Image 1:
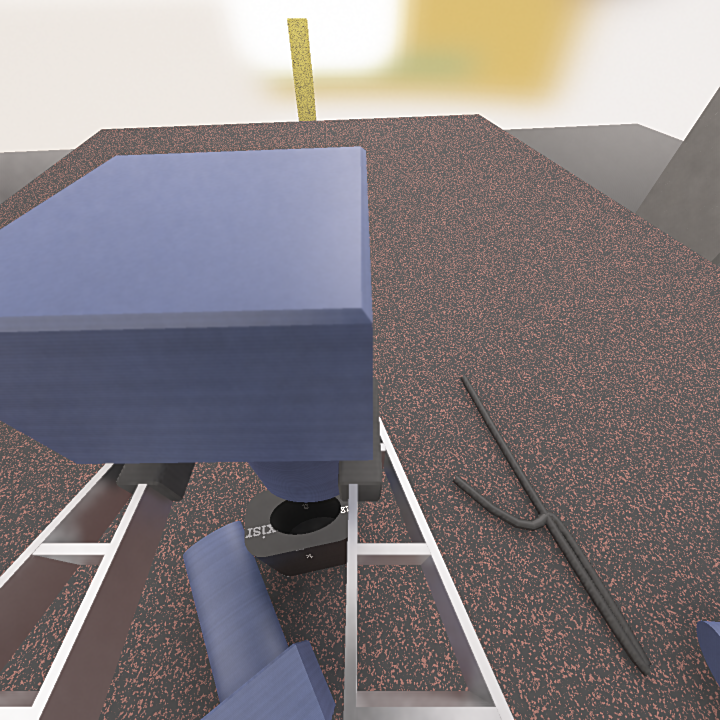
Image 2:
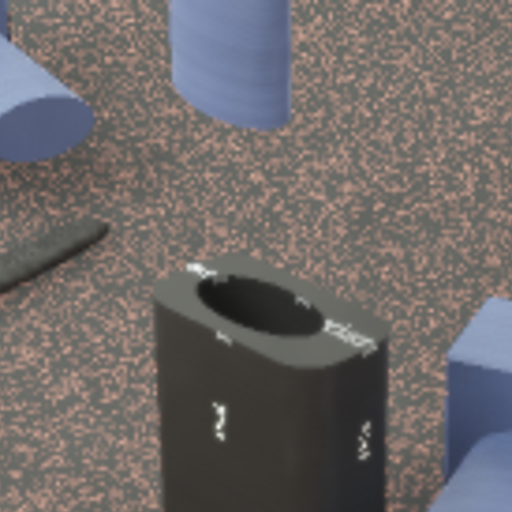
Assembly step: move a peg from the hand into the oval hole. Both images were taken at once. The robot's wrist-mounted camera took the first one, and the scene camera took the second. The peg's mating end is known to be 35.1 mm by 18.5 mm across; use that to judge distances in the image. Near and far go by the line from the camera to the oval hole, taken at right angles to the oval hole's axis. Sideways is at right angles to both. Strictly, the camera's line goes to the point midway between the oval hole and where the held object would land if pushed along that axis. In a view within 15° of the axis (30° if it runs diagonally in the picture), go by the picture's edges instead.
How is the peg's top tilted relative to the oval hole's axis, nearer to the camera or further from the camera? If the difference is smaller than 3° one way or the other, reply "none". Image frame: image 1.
none

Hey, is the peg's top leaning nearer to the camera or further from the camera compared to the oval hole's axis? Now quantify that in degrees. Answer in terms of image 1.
further, 1.4°

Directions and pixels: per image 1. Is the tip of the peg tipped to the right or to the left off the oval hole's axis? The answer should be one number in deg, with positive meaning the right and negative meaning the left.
1.3

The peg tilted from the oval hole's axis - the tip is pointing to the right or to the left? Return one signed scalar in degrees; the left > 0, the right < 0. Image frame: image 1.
-1.3

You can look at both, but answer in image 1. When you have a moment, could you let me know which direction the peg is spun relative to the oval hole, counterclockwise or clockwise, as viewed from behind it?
Clockwise

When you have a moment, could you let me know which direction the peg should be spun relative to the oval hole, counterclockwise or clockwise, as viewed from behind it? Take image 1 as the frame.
Counterclockwise
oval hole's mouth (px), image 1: [305, 512]
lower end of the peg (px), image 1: [308, 477]
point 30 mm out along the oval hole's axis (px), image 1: [296, 493]
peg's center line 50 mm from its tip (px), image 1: [280, 409]
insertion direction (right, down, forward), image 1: [0.00, 0.65, 0.76]
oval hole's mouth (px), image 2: [259, 305]
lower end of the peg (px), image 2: [231, 95]
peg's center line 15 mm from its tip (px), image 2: [229, 23]
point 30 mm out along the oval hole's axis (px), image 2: [256, 173]
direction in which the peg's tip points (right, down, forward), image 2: [-0.03, 0.74, 0.68]
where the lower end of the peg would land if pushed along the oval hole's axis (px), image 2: [236, 295]
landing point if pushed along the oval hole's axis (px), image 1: [319, 509]

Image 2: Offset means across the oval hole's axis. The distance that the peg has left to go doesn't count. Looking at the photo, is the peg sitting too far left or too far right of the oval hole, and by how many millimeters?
Too far left, 4.9 mm
